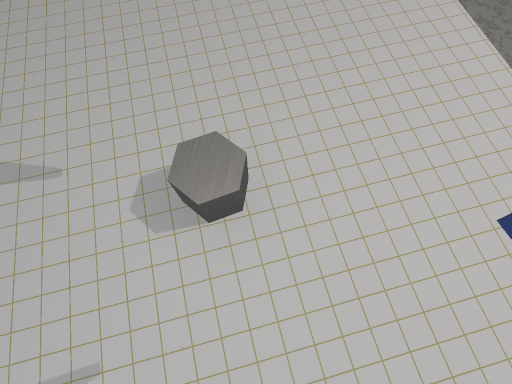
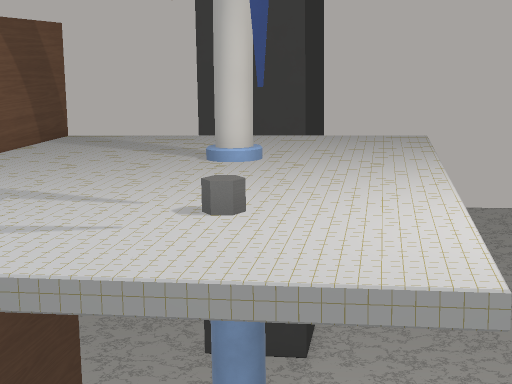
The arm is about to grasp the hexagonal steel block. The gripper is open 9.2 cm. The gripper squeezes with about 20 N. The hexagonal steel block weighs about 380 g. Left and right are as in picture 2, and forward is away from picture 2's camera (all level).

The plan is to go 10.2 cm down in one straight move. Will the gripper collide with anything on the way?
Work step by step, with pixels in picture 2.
Path of the gripper's tip: (260, 84) to (262, 188)
Height above the table: 13.2 cm to 3.0 cm
Nothing is in the way.
Answer: No.
